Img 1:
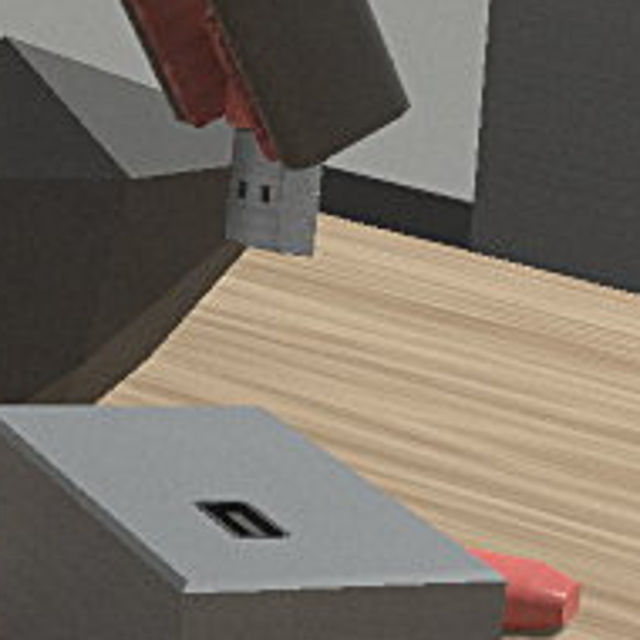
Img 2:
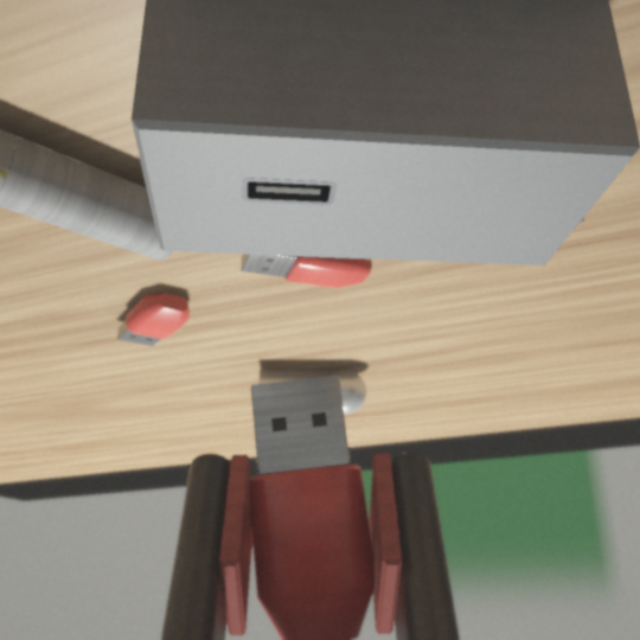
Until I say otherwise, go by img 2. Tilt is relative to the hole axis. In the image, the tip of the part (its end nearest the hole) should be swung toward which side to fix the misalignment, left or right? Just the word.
right
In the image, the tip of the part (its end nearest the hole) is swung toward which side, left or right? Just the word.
left
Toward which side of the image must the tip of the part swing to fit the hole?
Right
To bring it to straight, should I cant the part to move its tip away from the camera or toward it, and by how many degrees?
Tip away from the camera, 5°
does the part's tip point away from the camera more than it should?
no
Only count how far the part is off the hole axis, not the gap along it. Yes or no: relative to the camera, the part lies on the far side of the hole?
Yes
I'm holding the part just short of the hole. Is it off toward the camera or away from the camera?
It's off away from the camera.
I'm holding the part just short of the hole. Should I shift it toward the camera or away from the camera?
I should shift it toward the camera.
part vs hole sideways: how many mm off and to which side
1.3 mm, right
